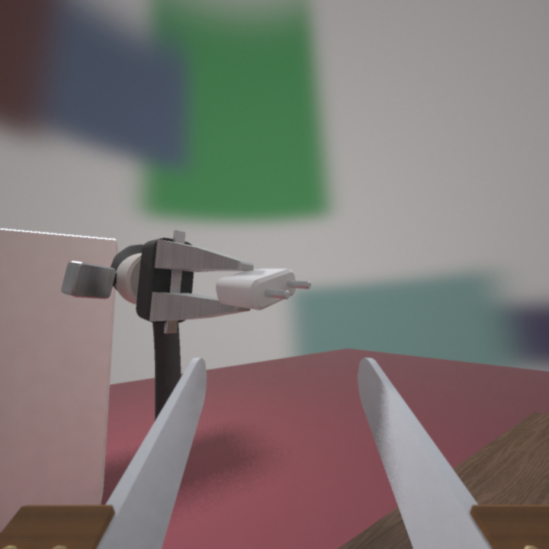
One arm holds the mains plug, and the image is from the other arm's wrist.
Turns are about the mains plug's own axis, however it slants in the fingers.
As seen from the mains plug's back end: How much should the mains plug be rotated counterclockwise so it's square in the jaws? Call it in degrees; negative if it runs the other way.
18
